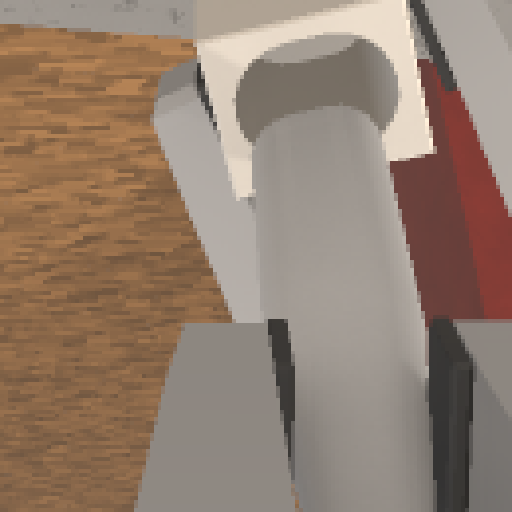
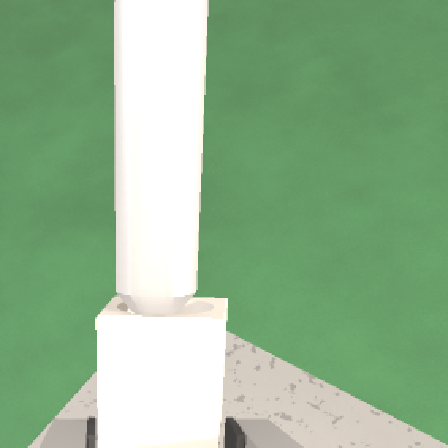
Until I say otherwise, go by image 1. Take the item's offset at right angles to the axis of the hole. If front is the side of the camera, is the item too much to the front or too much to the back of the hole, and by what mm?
Too much to the back, 5 mm.
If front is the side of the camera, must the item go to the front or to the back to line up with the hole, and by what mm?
To the front, 5 mm.
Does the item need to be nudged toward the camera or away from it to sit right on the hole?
Toward it
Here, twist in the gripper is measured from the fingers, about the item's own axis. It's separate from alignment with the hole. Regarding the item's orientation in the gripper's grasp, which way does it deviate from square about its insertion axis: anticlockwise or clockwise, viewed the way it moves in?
Anticlockwise
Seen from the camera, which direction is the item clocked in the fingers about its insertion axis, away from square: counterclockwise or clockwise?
counterclockwise
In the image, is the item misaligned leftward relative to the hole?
Yes
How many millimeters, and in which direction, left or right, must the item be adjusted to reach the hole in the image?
1 mm, right
